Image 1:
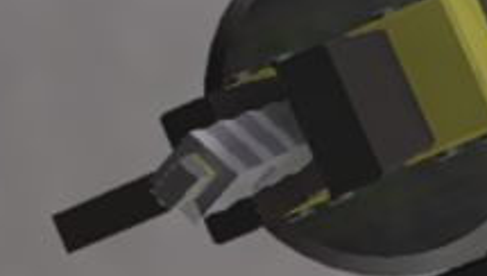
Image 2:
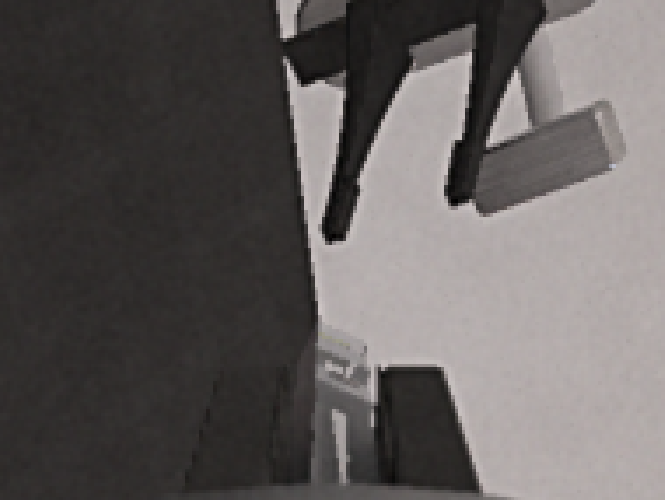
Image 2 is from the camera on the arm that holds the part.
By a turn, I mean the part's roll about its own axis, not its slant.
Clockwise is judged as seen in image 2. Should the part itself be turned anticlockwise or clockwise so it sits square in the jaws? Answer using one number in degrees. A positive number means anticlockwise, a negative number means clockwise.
25

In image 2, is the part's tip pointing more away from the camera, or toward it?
Away

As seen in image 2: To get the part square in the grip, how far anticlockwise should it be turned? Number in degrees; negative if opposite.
25

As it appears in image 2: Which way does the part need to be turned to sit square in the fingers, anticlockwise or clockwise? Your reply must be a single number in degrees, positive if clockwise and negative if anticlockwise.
-25

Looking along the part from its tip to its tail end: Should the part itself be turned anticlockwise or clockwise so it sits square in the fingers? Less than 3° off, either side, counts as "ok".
Clockwise
